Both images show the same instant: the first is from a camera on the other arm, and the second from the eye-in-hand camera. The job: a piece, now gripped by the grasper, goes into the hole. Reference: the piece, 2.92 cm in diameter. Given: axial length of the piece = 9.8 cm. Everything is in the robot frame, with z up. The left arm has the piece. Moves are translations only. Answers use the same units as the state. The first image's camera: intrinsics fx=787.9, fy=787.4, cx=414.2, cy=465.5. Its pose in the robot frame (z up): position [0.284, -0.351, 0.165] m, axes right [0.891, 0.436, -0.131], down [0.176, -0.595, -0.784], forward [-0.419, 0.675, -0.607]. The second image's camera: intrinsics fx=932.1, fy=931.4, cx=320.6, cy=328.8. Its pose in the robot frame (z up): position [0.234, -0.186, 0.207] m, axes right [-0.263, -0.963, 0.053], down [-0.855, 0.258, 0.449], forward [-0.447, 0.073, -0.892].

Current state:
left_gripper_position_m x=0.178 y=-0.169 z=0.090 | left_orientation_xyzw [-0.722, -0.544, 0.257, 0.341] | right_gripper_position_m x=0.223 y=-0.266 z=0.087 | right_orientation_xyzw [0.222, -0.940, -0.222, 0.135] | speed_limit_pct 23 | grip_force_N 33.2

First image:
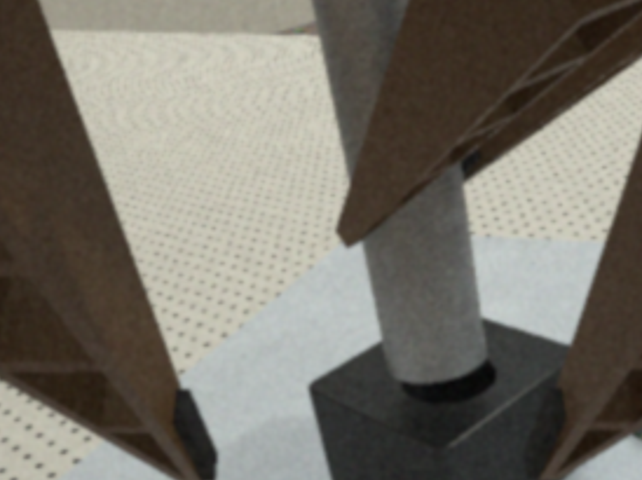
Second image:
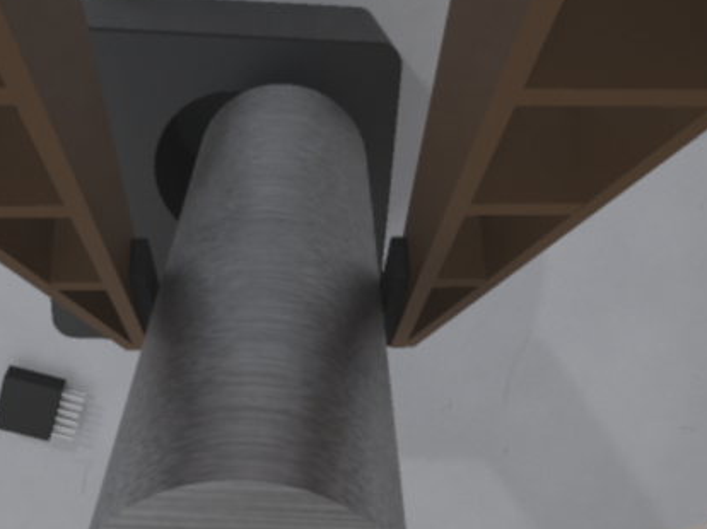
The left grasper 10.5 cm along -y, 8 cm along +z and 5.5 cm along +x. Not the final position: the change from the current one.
x=0.055 y=-0.105 z=0.080
